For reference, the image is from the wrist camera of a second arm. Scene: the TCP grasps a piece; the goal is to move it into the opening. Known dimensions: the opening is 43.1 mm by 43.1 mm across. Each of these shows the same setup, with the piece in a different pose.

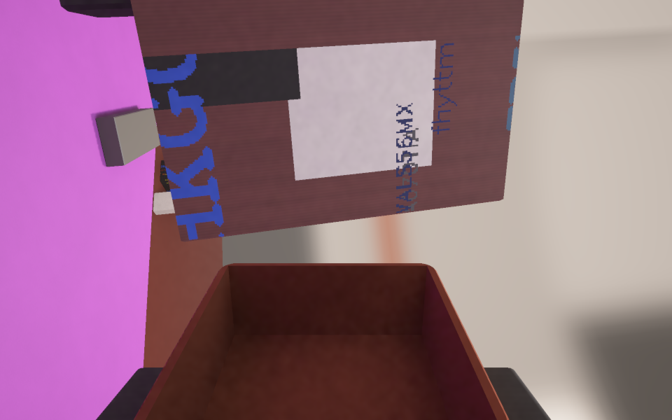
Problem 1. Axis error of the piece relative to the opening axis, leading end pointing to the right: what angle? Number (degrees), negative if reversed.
+3
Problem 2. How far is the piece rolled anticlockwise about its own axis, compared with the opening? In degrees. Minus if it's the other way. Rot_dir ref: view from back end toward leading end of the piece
+12
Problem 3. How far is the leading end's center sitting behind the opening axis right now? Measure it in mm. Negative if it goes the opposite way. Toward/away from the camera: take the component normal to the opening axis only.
+1.2
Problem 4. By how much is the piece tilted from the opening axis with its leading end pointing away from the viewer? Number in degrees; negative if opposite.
+3
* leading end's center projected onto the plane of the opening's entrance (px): (325, 319)

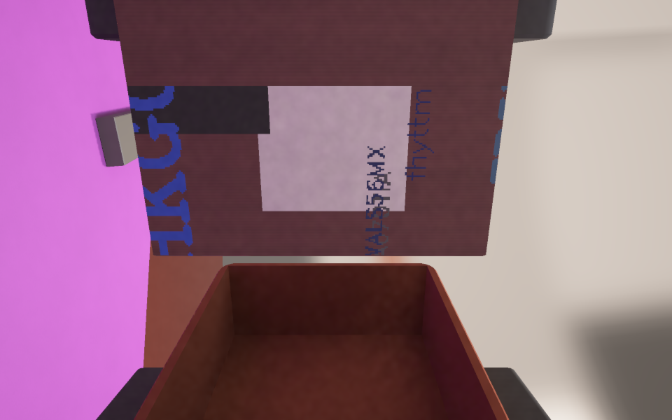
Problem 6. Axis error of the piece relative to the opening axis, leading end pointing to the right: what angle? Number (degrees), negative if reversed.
0
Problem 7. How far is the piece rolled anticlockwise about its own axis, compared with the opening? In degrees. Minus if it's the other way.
0
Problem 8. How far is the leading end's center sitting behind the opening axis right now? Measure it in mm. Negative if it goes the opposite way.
0.0
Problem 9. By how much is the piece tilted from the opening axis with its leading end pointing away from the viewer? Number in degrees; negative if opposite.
0
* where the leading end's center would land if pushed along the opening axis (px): (325, 323)

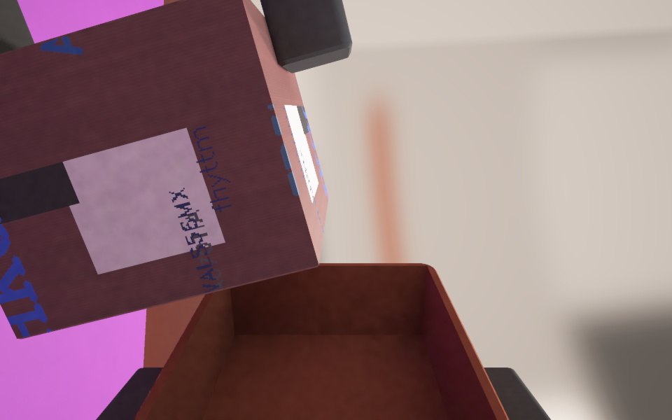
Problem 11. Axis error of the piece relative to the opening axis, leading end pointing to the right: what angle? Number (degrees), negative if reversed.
+14
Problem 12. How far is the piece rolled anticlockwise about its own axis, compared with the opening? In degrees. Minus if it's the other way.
0
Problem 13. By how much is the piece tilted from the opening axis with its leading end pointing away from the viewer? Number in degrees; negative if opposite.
-8
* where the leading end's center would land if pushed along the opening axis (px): (220, 325)

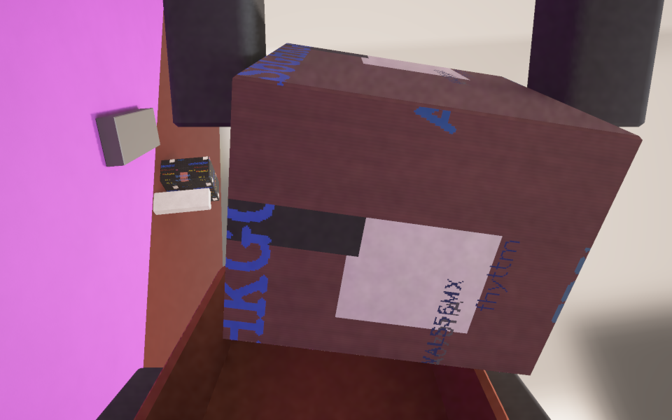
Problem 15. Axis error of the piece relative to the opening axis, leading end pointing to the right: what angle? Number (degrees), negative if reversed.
-8
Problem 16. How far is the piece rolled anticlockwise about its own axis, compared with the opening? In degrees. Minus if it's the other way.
0
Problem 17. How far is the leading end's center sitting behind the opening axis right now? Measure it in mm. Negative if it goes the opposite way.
-1.0
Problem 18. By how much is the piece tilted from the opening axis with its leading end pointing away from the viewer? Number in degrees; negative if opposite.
+7
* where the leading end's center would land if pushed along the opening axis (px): (368, 328)

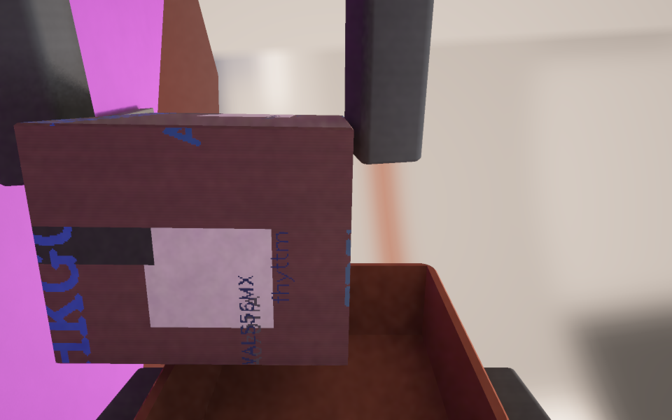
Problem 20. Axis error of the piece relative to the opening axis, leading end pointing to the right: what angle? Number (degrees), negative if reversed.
-1
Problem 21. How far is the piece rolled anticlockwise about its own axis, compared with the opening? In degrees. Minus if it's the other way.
+1
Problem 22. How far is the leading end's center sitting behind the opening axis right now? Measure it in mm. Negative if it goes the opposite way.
+3.8
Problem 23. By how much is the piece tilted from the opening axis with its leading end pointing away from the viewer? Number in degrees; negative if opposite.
-4
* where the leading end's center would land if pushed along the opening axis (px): (236, 318)

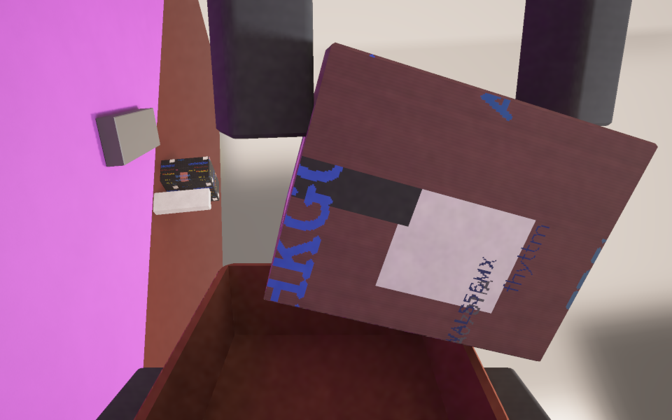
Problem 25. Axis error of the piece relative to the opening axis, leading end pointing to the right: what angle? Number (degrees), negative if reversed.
-16
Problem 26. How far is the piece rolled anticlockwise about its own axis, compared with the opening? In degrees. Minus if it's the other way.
+2
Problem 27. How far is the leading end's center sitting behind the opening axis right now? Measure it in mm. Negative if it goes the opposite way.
+2.8
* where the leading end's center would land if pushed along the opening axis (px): (383, 315)

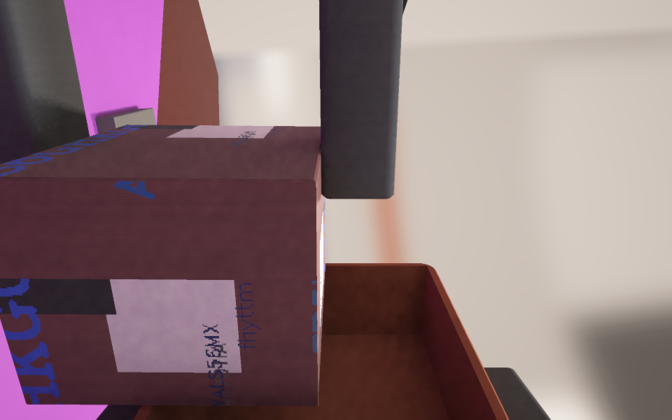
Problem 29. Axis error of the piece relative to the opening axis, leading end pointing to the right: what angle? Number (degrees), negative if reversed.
0
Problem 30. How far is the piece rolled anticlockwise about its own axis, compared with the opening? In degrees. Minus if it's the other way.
0
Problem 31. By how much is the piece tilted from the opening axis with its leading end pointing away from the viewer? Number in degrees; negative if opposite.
+1
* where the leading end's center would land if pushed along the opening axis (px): (213, 324)

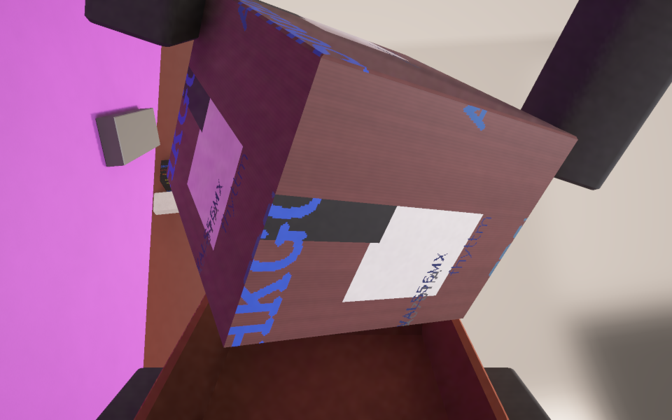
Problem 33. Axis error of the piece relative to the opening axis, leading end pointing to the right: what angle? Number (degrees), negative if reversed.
-20
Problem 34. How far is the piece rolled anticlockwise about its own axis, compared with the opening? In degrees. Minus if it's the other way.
+30
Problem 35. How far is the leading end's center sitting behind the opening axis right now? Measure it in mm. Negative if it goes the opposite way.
-0.1
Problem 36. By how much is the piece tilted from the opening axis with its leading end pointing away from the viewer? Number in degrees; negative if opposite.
+8
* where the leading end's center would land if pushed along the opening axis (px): (309, 324)
